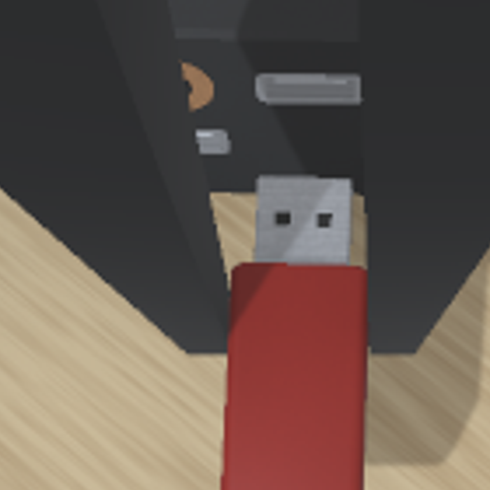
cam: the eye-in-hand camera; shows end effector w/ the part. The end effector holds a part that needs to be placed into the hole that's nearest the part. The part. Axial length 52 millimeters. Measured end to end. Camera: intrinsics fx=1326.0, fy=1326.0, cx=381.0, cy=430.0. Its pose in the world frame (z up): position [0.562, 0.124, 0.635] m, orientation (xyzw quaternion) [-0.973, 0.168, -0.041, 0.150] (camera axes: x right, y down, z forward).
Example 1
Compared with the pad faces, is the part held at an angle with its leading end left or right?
right

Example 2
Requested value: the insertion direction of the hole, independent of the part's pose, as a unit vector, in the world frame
[0.34, 0.94, 0.00]

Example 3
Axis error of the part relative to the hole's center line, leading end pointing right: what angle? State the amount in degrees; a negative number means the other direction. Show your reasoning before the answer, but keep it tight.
Leading end at (305, 182)
30 mm back along its center line: (296, 412)
If it were straight, that would be at (301, 403)
The difference has a component of 5.0 px left
At about 8.11 px/mm, that's 5.0 / 8.11 = 0.6 mm
Its back end leans asin(0.6 / 30) = 1° that way, so its leading end points right
=> 1

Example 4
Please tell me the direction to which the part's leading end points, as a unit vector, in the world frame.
[0.36, 0.92, 0.16]

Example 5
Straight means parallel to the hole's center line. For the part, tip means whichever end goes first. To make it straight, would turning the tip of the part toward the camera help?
No

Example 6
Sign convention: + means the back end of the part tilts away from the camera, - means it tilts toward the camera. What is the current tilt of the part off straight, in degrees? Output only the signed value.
+9

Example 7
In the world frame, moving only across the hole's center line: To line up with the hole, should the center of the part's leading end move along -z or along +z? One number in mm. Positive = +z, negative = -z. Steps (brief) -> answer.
Move right ≈ 0.3 mm, along [0.94, -0.34, -0.03]
Move farther from the camera ≈ 3.4 mm, along [-0.03, 0.01, -1.00]
z: 0.3 × -0.03 + 3.4 × -1.0 = -3.4 mm
=> -3.4

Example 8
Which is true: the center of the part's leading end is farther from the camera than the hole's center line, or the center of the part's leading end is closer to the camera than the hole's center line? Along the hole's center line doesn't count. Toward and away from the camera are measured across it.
closer

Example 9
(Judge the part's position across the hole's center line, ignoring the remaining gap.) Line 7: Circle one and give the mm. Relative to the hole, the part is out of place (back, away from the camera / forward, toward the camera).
Forward, toward the camera, 3.4 mm

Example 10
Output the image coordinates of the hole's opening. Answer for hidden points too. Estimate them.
(310, 88)

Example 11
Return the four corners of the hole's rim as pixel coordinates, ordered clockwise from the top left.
(263, 78), (355, 79), (355, 99), (265, 97)

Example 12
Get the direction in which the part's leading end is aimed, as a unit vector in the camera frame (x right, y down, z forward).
[0.03, -0.99, 0.15]

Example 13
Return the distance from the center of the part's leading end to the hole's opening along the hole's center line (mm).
16.0 mm

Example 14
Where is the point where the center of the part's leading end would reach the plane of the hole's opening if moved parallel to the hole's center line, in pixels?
(308, 74)
